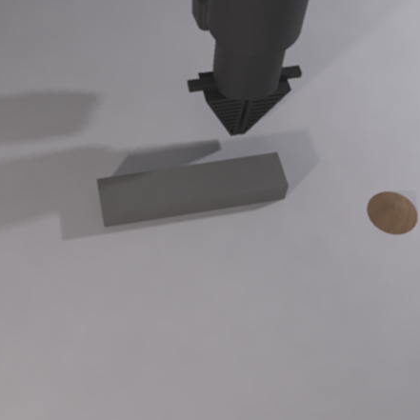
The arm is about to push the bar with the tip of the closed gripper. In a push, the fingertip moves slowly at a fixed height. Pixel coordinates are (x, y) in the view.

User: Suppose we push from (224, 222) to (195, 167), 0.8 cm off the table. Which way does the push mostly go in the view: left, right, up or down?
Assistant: up

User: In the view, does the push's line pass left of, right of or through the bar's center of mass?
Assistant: Right of it

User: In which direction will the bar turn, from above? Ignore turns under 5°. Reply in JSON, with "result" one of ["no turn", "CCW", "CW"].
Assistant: {"result": "CCW"}
